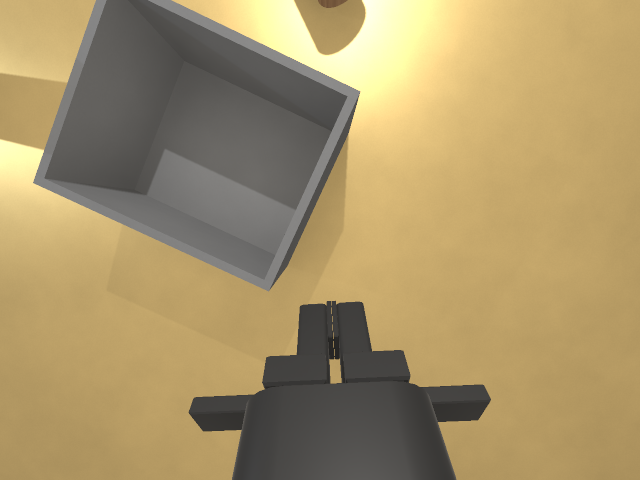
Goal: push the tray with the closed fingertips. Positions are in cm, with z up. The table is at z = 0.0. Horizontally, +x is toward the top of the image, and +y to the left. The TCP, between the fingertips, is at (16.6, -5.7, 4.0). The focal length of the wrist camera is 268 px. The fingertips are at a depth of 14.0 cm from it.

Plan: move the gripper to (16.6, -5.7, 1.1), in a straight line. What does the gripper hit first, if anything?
Nothing

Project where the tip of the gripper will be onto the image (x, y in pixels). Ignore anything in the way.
(330, 295)

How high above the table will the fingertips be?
1.1 cm
